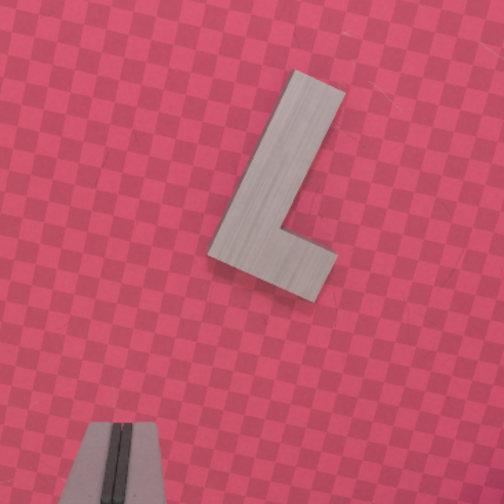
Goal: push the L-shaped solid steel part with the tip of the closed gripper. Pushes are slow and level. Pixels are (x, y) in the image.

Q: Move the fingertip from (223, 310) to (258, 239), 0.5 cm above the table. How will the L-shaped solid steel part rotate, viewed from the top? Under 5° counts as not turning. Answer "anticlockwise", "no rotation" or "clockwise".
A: no rotation
